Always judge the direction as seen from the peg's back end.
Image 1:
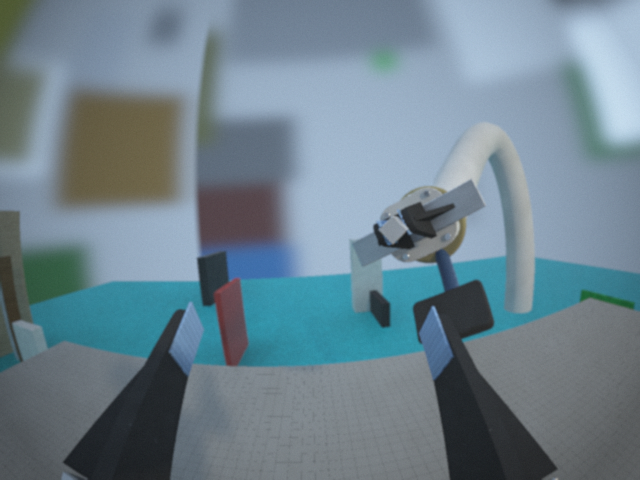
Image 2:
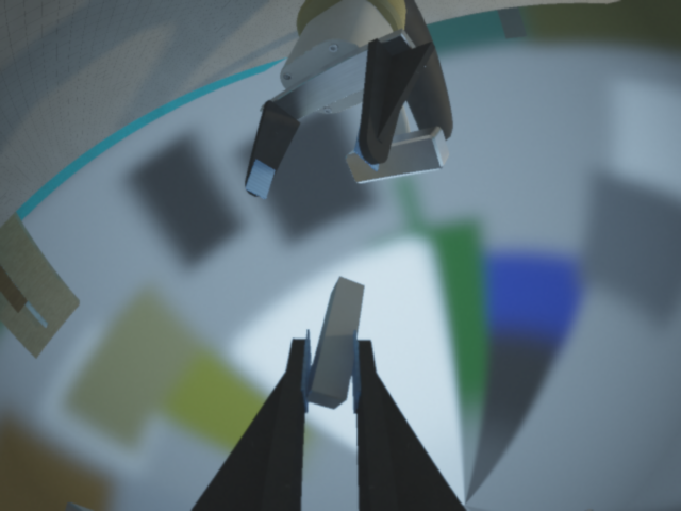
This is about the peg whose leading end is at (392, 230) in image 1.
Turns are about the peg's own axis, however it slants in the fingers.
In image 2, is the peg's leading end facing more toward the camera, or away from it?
Away
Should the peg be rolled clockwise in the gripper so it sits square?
No
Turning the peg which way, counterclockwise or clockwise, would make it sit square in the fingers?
Counterclockwise
